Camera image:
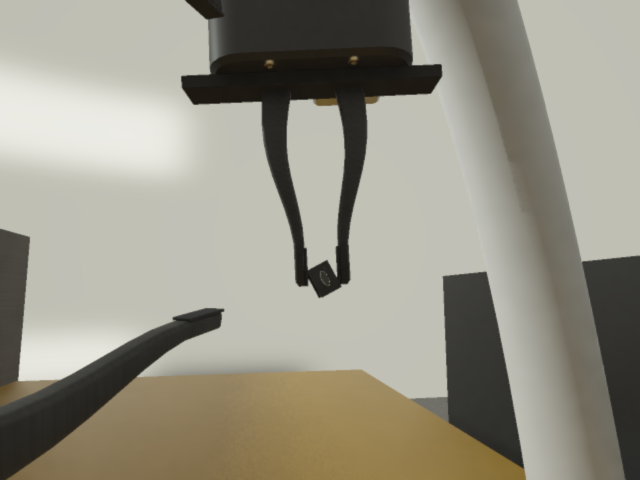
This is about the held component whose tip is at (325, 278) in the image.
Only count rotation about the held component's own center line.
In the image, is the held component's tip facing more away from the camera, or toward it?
toward
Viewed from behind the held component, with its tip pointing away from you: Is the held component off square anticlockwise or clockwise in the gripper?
clockwise
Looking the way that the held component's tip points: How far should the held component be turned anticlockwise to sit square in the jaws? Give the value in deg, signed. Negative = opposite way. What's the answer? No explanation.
25
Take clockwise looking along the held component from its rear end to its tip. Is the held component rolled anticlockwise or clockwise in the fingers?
clockwise
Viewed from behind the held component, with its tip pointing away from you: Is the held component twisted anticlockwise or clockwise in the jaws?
clockwise
